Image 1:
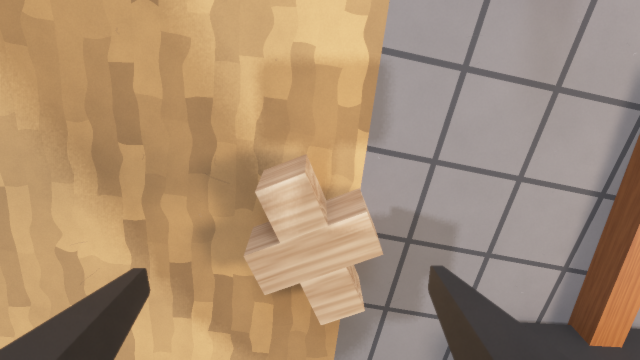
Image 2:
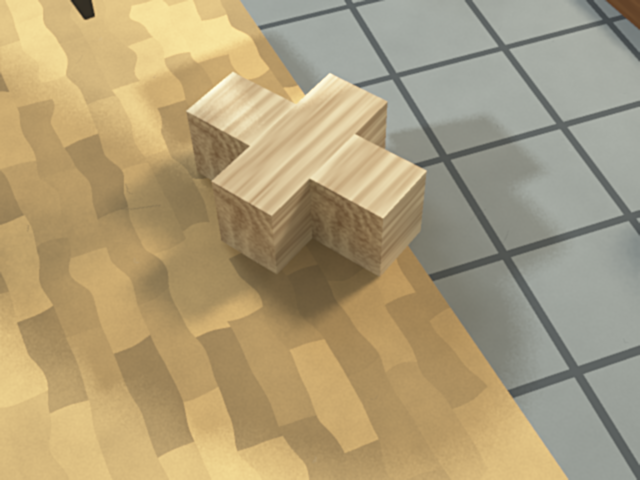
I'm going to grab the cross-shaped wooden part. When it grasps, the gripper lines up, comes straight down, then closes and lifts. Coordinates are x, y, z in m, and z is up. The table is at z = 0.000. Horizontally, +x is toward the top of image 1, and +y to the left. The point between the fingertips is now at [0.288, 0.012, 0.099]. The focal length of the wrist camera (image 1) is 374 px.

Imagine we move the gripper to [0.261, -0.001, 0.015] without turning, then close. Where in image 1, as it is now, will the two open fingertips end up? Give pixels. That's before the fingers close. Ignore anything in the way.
[235, 234] and [405, 232]

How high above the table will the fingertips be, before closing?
0.015 m

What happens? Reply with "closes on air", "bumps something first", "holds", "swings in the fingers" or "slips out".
holds

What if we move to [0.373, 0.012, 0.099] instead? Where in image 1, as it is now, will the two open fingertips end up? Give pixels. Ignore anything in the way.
[100, 22] and [459, 22]

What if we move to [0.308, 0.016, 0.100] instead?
[125, 229] and [424, 227]

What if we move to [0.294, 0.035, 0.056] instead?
[135, 211] and [353, 209]

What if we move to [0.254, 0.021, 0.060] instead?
[173, 290] and [380, 288]
